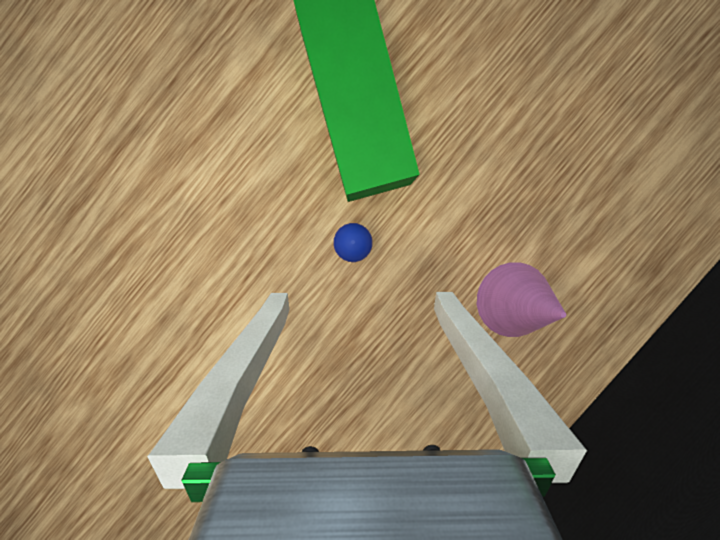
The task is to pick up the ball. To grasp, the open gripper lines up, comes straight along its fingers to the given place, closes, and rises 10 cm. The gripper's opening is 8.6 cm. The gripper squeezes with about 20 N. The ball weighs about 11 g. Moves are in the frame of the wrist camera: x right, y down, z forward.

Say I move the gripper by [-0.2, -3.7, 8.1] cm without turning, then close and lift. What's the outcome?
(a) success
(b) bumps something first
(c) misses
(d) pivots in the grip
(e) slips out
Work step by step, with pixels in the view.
Open fingertips: [307, 247] and [409, 247]
Their height above the table: 1.7 cm
Way in: clear.
The fingers overlap it by 1.4 cm from their tips.
Width at the pads: 3.2 cm
Once gripped, the pads press on it about 10° from head-on.
Weight: about 11 g
Center of mass: [353, 242]
The pads can hold that.
Answer: a

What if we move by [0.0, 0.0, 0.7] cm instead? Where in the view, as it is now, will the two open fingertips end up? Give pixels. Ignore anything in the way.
[291, 300] and [433, 299]

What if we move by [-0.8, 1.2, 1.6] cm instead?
[281, 318] and [416, 317]

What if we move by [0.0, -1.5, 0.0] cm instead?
[288, 275] and [435, 275]

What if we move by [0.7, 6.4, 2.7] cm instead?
[308, 393] and [436, 392]
